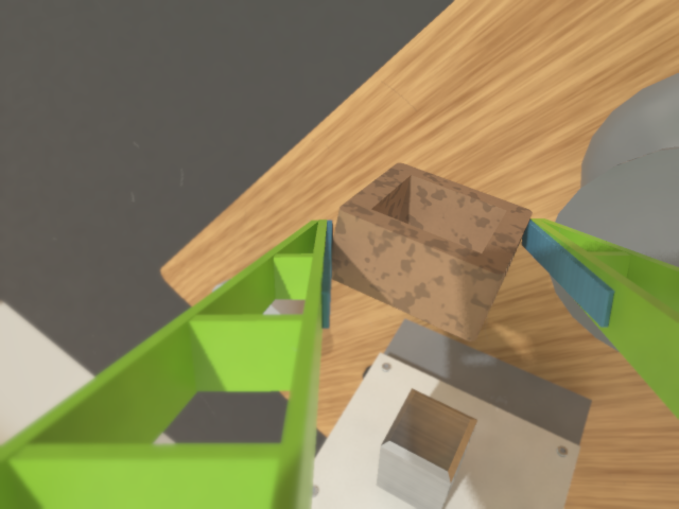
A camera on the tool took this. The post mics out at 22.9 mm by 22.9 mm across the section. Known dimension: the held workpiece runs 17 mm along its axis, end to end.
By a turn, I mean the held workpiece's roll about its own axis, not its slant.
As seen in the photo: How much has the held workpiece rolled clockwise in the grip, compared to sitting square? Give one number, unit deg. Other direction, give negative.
27
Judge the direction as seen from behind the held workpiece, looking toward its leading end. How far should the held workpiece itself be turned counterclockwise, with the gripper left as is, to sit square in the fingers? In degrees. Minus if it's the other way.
27
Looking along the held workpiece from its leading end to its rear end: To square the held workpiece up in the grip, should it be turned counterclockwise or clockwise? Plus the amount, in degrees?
27° clockwise
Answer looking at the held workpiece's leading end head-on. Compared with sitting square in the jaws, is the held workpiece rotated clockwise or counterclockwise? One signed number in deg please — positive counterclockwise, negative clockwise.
27
